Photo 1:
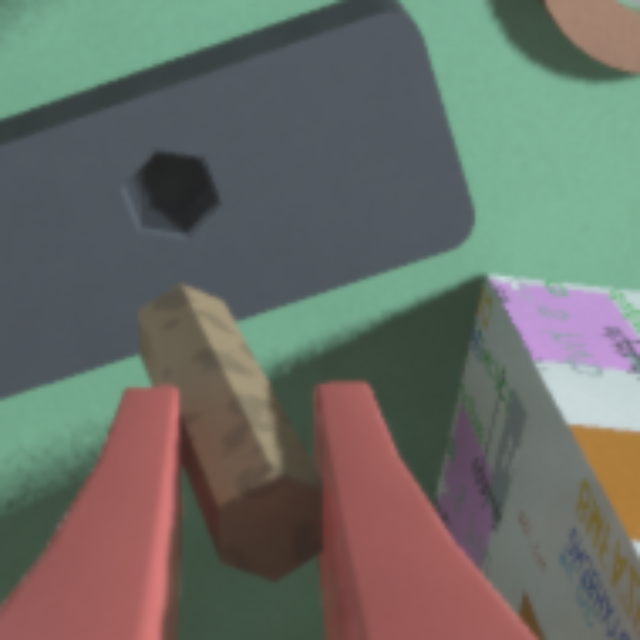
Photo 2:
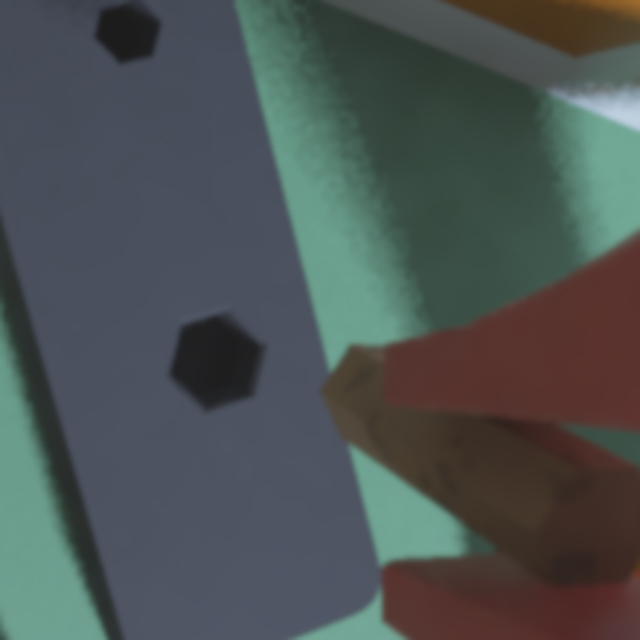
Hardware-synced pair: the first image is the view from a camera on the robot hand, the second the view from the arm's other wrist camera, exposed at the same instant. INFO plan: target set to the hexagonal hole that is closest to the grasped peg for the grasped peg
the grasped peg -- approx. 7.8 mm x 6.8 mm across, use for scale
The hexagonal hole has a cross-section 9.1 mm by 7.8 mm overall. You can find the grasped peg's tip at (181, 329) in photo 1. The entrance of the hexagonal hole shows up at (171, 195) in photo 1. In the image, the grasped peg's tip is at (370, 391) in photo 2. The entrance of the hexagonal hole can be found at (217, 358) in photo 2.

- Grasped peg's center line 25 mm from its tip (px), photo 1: (256, 487)
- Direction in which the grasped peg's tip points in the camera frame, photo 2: [-0.41, -0.22, 0.89]
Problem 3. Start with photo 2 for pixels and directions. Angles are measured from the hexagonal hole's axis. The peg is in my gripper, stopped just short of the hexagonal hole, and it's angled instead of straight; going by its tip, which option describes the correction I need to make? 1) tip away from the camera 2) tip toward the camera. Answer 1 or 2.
1
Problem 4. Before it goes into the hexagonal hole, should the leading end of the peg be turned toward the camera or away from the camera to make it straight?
away
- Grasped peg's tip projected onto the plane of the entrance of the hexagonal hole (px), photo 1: (173, 189)
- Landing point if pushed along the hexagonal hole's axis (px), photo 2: (223, 361)
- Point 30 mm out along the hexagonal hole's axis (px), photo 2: (346, 384)
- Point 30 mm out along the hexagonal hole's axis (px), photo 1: (178, 321)
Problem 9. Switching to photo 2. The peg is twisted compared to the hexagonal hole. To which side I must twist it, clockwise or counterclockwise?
Counterclockwise
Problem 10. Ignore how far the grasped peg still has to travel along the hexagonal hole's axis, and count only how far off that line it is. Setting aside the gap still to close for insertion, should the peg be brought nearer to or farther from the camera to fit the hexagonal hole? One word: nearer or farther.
nearer
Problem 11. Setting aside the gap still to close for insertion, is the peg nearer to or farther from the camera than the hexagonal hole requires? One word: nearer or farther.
farther
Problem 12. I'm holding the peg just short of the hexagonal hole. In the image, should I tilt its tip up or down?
Down
